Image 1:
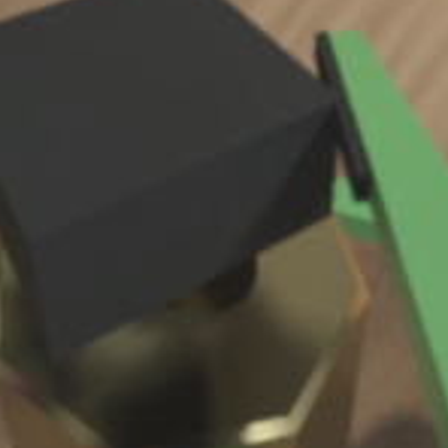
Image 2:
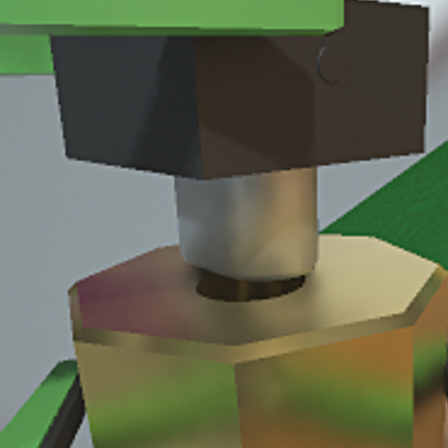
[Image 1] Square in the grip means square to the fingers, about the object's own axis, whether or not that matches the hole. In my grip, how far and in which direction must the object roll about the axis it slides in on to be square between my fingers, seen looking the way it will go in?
28° clockwise
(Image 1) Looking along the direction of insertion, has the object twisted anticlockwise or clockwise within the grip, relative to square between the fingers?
anticlockwise
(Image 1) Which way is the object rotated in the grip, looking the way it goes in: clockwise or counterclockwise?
counterclockwise
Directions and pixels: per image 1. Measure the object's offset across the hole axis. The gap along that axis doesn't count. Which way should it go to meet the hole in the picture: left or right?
Right
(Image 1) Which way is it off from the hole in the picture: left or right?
Left
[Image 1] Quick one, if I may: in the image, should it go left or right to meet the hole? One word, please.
right
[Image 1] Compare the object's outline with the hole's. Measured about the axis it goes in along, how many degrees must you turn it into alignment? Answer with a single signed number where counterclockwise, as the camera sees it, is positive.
-42 degrees
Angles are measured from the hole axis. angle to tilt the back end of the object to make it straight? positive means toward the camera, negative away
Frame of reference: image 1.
+2°
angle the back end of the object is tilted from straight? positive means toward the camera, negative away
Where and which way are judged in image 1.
-2°
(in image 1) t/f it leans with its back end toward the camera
false
